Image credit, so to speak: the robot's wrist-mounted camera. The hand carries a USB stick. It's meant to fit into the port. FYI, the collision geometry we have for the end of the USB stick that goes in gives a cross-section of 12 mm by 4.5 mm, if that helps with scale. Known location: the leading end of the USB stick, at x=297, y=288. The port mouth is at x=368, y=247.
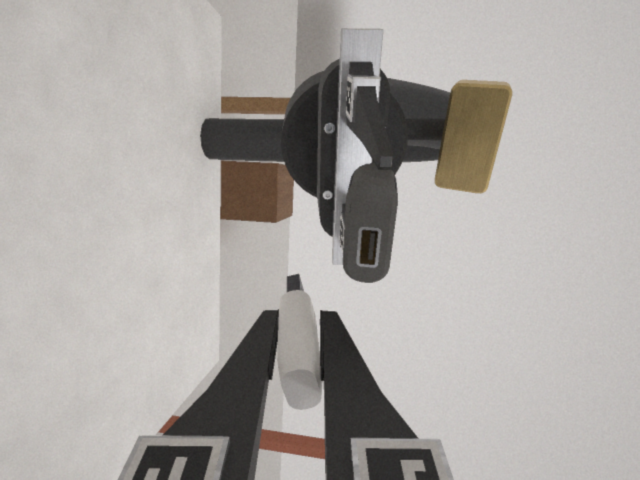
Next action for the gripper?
Tilt the USB stick's rear end 13° left and 5° away from the camera, pivoting on its tip. Roll it 13° clockwise, as seen from its rear end. Shift the USB stick 20 mm right and 22 mm toward the camera. Then slide it straight in.
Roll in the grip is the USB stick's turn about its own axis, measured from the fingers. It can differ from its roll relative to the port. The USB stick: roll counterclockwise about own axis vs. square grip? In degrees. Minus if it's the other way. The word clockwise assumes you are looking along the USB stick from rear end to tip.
13
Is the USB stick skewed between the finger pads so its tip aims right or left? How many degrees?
left, 4°
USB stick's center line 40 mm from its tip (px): x=300, y=380
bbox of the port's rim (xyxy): [359, 229, 378, 265]
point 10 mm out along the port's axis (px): x=367, y=264
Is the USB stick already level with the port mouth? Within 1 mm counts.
yes
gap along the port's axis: 1 mm
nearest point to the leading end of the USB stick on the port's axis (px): x=368, y=248
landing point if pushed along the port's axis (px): x=297, y=287
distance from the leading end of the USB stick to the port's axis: 30 mm
